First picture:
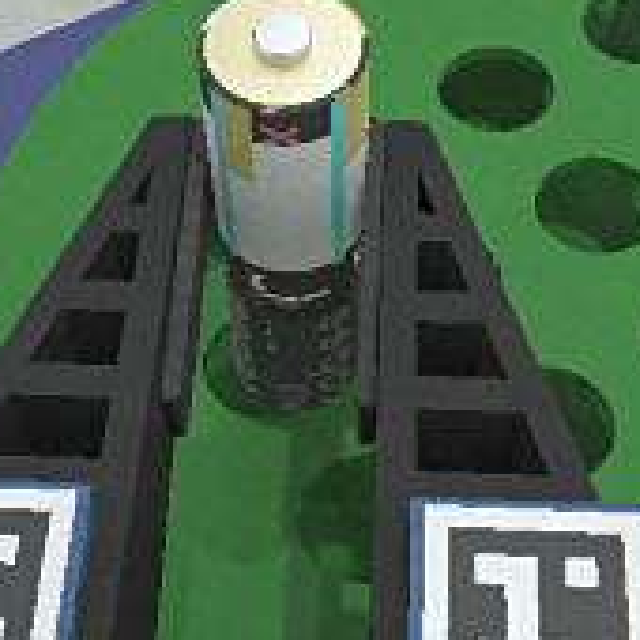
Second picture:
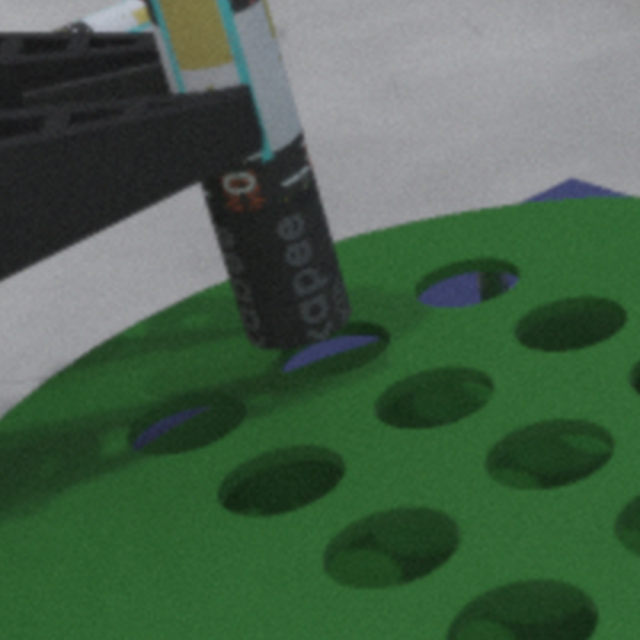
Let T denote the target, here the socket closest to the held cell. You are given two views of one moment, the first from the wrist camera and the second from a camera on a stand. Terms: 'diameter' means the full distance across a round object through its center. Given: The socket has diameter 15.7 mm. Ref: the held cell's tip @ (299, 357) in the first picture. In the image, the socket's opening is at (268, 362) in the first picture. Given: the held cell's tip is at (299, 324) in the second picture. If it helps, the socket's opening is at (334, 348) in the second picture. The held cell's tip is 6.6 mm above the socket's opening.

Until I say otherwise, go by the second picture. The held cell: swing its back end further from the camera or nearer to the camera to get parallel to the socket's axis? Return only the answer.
Further

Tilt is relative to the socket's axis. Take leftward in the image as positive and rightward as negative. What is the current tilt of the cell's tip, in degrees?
-2°

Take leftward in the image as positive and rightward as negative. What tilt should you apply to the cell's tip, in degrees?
2°

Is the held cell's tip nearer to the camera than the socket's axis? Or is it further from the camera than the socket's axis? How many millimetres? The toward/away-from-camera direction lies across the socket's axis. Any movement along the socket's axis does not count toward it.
Nearer, 4 mm

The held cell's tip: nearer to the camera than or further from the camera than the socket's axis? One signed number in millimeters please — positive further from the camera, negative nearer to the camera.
-4

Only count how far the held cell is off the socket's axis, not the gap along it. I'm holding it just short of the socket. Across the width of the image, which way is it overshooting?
To the left.

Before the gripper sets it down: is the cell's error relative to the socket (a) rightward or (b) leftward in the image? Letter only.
b
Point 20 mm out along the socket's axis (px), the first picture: (254, 260)
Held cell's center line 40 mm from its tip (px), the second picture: (219, 48)
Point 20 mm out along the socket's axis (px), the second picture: (303, 217)
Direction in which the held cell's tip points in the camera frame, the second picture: [0.18, 0.89, 0.43]
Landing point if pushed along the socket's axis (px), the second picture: (310, 367)
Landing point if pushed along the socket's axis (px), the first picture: (302, 387)
